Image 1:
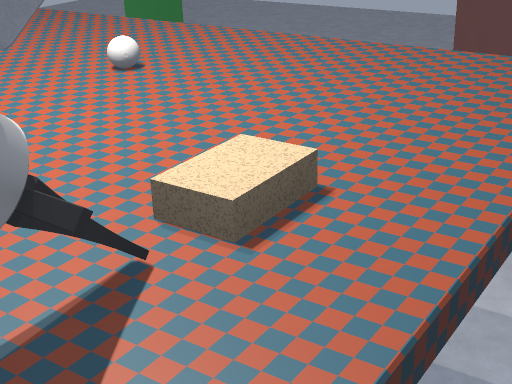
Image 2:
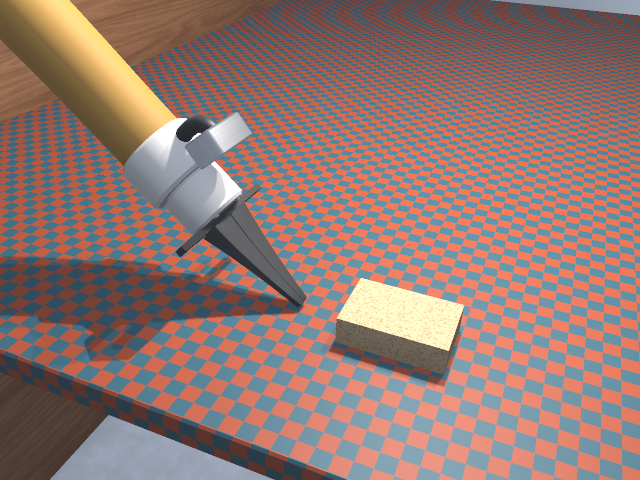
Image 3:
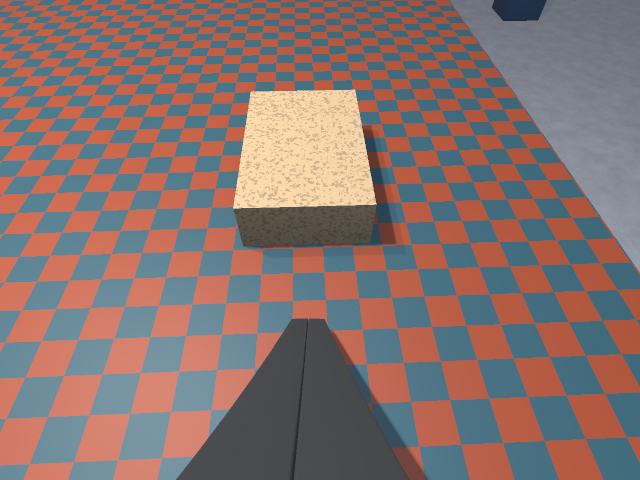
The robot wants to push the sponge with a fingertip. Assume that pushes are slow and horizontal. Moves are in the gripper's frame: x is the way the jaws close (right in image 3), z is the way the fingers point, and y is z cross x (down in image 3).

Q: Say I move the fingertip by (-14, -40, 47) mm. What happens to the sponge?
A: It slides, and turns clockwise by about 5° (seen from above).

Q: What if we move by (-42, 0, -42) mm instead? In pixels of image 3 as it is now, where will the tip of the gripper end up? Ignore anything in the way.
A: (157, 384)

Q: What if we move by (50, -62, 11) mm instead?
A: (436, 163)

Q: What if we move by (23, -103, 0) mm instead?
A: (374, 41)

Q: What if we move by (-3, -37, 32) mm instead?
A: (304, 219)

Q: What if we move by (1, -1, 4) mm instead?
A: (309, 318)
